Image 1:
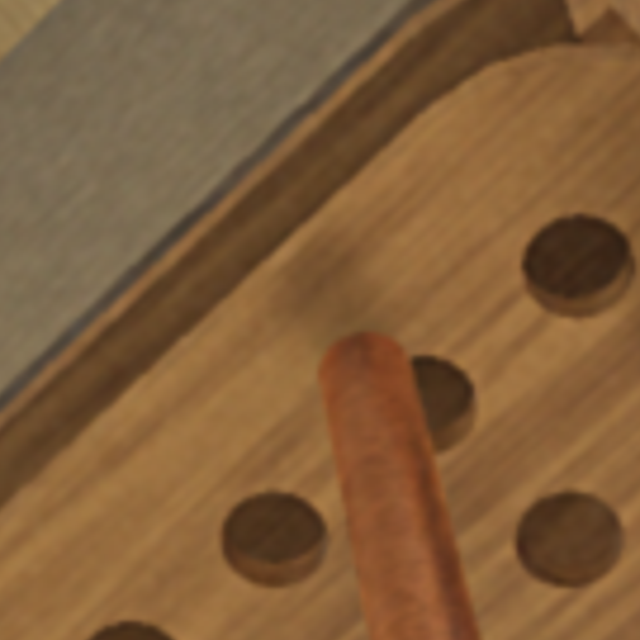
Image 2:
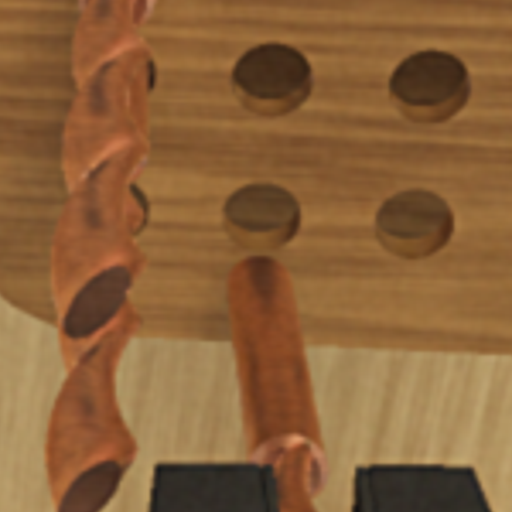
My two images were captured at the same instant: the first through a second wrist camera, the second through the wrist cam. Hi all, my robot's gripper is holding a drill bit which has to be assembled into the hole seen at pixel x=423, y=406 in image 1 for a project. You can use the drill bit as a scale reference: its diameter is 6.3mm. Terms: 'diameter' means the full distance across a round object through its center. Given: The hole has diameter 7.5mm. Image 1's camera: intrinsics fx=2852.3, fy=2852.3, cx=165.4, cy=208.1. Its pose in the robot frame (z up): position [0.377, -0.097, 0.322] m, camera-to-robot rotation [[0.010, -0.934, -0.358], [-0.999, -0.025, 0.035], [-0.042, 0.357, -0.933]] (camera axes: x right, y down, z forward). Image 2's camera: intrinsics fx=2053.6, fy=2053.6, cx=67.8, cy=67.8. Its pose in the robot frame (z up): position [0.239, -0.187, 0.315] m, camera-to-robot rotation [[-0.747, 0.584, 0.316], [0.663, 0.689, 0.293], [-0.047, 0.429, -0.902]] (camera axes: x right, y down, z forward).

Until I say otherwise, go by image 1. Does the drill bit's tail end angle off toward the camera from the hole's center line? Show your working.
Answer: Leading end at (363, 368)
20 mm back along its center line: (401, 536)
If it were straight, that would be at (371, 504)
The difference has a component of 35.9 px away from the camera
At about 14.87 px/mm, that's 35.9 / 14.87 = 2.4 mm
Its tail end leans asin(2.4 / 20) = 7° that way, so its leading end points toward the camera
So: no

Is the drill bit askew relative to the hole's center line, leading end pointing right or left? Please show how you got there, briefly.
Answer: Leading end at (363, 368)
20 mm back along its center line: (401, 536)
If it were straight, that would be at (371, 504)
The difference has a component of 27.8 px right
At about 16.65 px/mm, that's 27.8 / 16.65 = 1.7 mm
Its tail end leans asin(1.7 / 20) = 5° that way, so its leading end points left
So: left

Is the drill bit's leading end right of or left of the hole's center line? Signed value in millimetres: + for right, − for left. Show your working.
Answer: Leading end at (363, 368), hole at (423, 406)
Gap along the axis ≈ 2.6 mm
Pushed straight in, it lands at (362, 352)
Its miss has a component of 55.9 px left
Scale that way ≈ 14.82 px/mm
Offset = 55.9 / 14.82 = 3.8 mm
So: -3.8

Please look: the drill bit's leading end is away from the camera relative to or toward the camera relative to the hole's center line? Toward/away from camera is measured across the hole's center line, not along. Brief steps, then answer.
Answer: Image 1: leading end at (363, 368), hole at (423, 406)
Image 2: leading end at (258, 283), hole at (261, 217)
Let g be the gap along the axis, d the offset away from image 1's camera, and s the offset to the right in image 1
s ≈ -3.8 mm
In image 1 it looks -2.9 mm out along the axis: 0.42 g + 0.91 d + 0.02 s = -2.9
In image 2 it looks 6.2 mm out along the axis: 0.49 g - 0.58 d - 0.65 s = 6.2
Solving: g = 2.5 mm, d = -4.3 mm
So: toward

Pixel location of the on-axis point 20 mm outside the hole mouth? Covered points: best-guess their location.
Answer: (437, 543)

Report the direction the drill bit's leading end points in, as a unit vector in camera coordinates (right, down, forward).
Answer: [-0.05, -0.46, 0.89]

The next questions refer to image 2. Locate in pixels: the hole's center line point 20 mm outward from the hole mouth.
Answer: (270, 332)

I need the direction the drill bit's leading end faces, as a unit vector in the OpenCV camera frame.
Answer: [0.03, -0.29, 0.96]

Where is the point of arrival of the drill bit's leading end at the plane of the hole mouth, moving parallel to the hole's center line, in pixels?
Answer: (257, 269)
